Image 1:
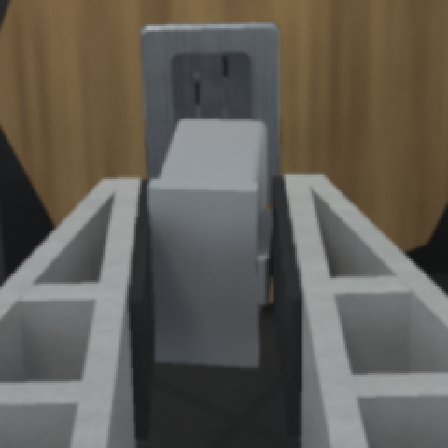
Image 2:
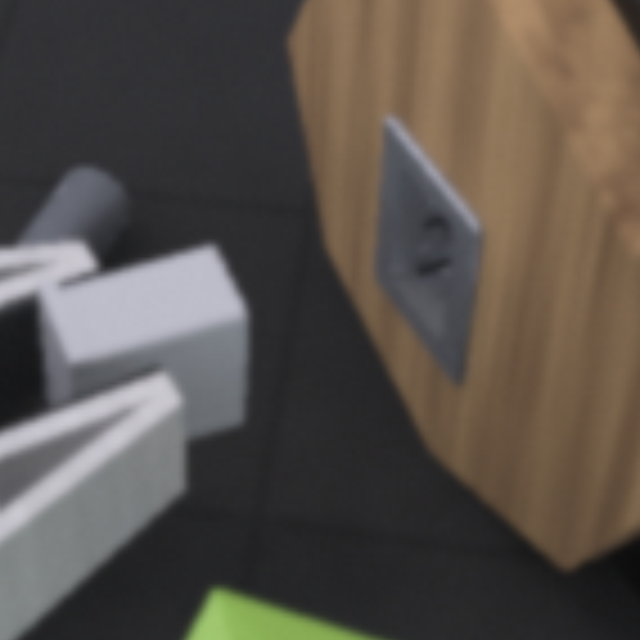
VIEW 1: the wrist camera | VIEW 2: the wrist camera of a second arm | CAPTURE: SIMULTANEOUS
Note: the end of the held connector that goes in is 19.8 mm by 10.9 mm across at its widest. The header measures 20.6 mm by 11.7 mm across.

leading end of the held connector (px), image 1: [223, 192]
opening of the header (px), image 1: [212, 118]
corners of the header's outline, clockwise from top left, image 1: [170, 53], [251, 52], [252, 180], [174, 182]
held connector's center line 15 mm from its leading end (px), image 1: [209, 255]
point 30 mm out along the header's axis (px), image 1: [214, 222]
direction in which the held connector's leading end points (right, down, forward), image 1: [0.12, -0.29, 0.95]
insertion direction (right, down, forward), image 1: [-0.01, -0.31, 0.95]
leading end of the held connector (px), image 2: [229, 335]
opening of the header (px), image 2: [421, 255]
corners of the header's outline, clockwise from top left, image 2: [399, 161], [454, 229], [441, 345], [390, 278]
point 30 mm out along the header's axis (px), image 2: [191, 351]
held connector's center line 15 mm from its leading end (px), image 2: [102, 372]
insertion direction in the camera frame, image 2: [0.89, -0.35, 0.29]
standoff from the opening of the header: 25.7 mm
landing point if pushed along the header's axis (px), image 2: [427, 252]
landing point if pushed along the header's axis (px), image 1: [219, 107]
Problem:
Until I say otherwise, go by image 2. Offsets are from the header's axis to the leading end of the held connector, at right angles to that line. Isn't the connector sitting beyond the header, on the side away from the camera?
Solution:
No
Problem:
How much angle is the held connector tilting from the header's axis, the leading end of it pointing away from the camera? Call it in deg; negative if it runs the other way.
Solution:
-3.3
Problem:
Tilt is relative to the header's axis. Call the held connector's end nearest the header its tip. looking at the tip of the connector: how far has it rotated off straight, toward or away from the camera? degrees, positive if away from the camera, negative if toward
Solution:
-3.3°
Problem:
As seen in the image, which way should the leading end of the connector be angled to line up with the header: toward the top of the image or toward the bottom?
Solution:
top
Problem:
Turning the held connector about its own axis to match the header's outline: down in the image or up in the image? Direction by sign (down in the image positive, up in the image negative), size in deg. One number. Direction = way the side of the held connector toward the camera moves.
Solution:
0.0
